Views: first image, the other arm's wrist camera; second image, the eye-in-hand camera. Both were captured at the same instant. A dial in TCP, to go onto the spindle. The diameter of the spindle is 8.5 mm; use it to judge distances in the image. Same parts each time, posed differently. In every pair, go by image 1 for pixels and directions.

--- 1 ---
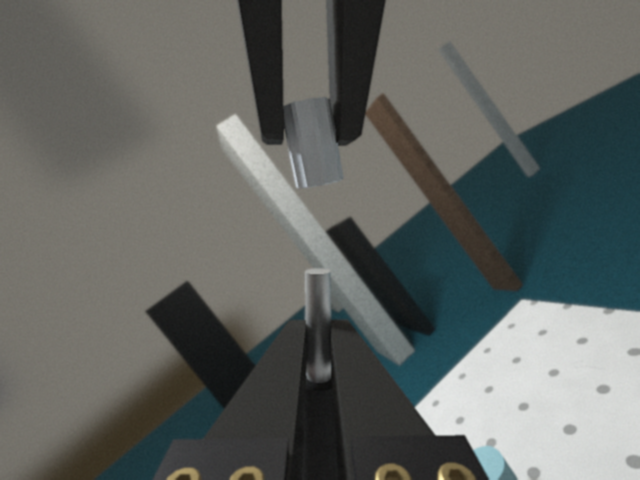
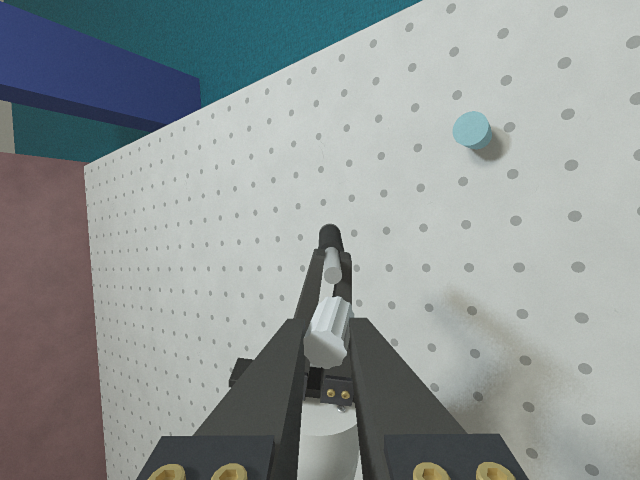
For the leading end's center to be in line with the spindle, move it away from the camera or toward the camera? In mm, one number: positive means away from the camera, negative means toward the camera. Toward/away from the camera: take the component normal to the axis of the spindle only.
5.0

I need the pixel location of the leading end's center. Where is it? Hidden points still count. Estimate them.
[319, 183]

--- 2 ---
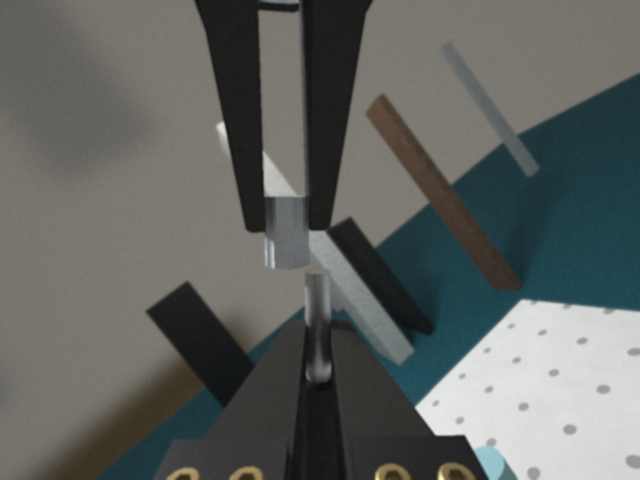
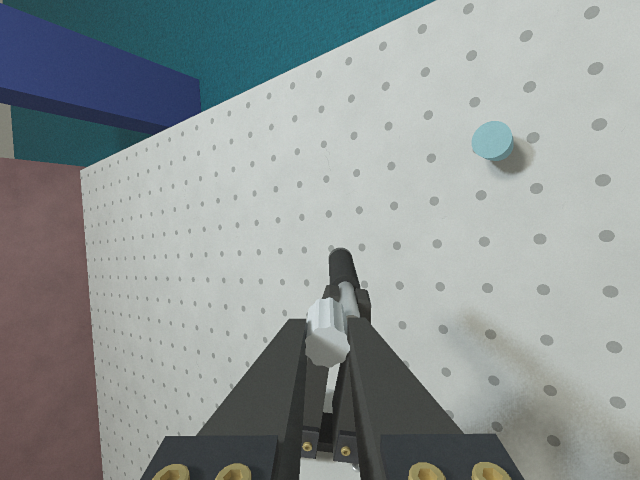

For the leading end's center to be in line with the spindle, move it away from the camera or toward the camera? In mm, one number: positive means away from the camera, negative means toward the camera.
-4.0

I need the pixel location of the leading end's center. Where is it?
[287, 264]

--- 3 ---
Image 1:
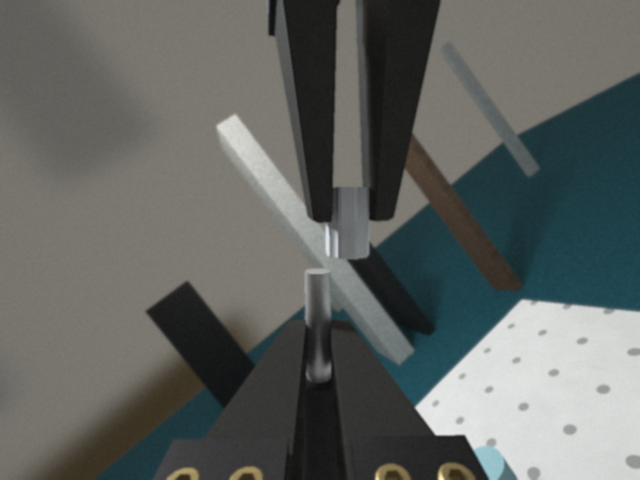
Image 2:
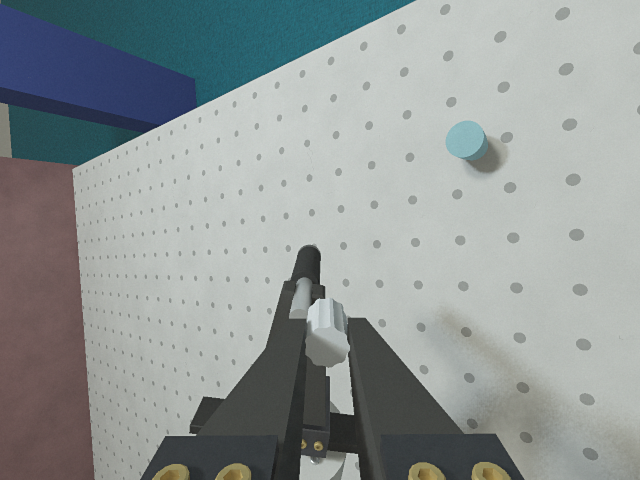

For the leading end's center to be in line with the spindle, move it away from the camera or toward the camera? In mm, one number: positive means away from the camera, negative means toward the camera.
-5.7

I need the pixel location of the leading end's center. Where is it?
[347, 255]

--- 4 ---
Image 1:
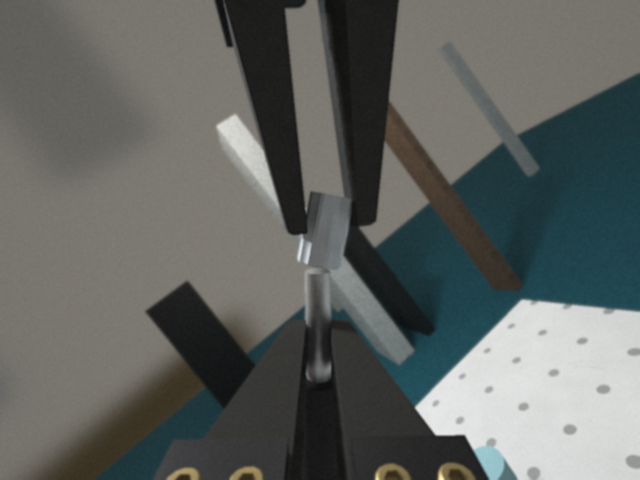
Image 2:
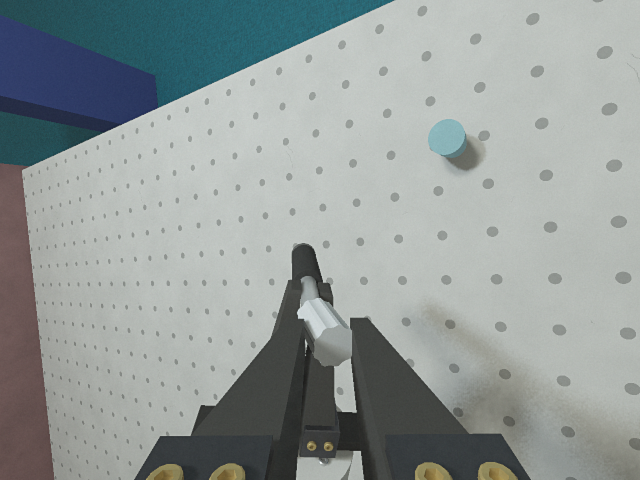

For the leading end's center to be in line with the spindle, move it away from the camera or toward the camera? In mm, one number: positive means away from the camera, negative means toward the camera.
-1.9

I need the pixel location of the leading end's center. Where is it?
[318, 263]

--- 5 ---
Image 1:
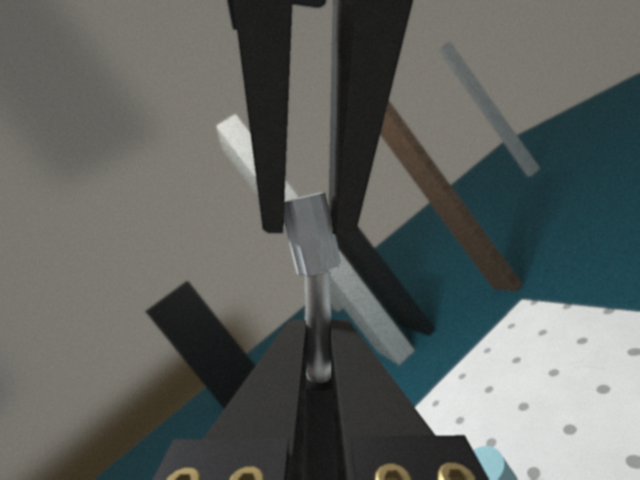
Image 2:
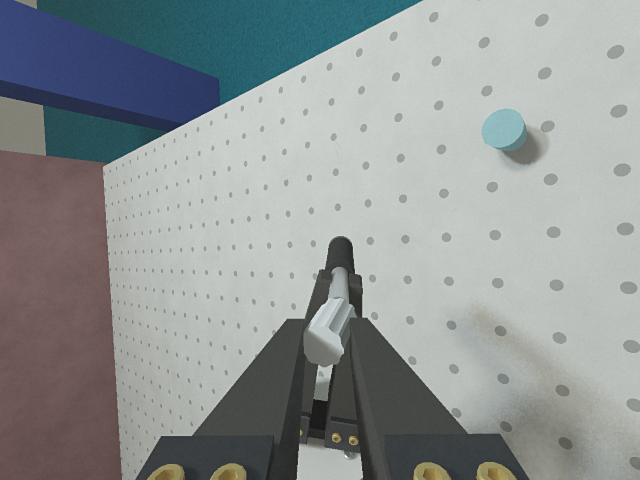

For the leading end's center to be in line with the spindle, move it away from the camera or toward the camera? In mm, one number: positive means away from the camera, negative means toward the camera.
2.7

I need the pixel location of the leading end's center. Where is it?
[318, 267]
